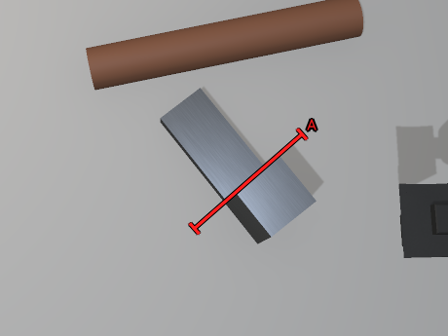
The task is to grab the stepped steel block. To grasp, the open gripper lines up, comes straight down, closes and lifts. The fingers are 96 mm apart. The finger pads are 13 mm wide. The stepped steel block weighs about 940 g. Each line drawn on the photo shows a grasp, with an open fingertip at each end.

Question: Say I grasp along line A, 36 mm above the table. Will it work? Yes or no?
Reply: Yes
